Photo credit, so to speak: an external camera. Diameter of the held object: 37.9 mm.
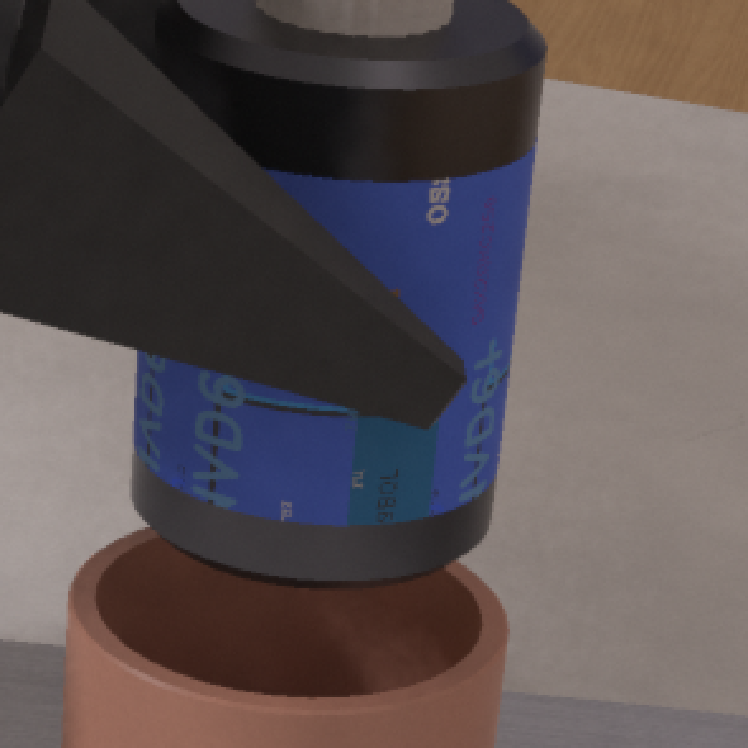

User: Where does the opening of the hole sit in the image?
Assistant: (289, 604)

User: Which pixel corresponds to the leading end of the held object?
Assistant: (309, 517)

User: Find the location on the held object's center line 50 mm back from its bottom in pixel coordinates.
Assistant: (349, 48)

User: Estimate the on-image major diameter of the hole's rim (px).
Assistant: 387 px

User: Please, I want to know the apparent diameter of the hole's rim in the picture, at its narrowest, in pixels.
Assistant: 173 px

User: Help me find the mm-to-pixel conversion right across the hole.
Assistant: 9.4

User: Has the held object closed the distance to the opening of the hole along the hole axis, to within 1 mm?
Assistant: No

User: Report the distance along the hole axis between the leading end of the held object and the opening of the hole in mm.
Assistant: 10 mm

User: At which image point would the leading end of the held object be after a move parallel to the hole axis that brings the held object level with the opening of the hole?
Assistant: (302, 605)

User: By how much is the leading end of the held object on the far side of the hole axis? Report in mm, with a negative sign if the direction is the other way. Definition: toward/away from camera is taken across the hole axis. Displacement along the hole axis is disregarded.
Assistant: 0

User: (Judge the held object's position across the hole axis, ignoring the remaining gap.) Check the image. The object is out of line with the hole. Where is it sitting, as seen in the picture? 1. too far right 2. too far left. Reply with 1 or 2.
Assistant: 1

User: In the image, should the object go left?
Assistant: Yes
